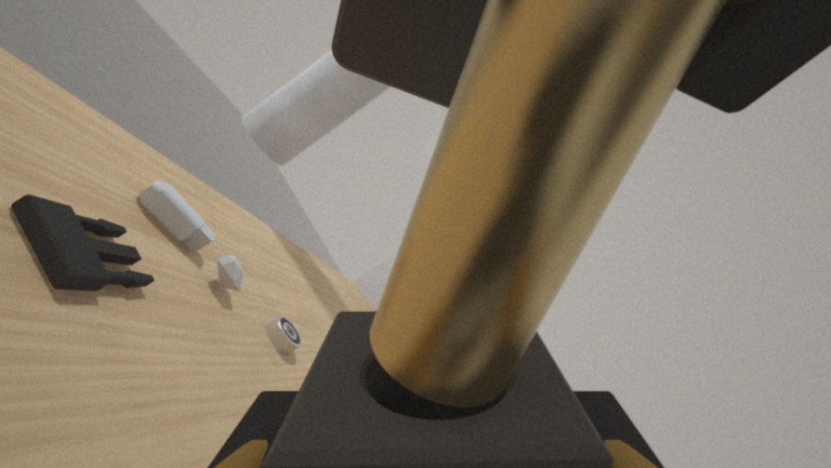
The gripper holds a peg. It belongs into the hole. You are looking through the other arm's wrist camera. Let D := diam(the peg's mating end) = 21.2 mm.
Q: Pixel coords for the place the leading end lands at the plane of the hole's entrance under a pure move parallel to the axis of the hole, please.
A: (439, 376)
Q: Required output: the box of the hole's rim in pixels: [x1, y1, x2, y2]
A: [364, 334, 510, 415]
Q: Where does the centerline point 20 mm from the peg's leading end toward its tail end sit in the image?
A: (493, 230)
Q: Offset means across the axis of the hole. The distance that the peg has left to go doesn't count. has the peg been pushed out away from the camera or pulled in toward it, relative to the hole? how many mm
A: pulled in toward the camera, 2 mm
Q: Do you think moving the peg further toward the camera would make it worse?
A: Yes
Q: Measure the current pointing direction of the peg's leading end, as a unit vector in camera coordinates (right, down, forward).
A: [-0.34, 0.85, 0.40]
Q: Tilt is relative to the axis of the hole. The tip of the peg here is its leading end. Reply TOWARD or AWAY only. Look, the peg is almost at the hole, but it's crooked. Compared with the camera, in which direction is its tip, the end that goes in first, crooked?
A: AWAY
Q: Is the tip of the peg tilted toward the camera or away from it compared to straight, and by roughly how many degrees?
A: Away from the camera, 10°
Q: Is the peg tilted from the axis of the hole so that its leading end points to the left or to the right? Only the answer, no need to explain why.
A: Left
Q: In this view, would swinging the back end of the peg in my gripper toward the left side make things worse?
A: No
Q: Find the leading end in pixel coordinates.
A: (439, 347)
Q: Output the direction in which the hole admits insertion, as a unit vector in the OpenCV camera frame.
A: [0.00, 0.97, 0.26]
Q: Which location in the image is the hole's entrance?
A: (437, 367)
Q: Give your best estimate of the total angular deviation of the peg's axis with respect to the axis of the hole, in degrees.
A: 22
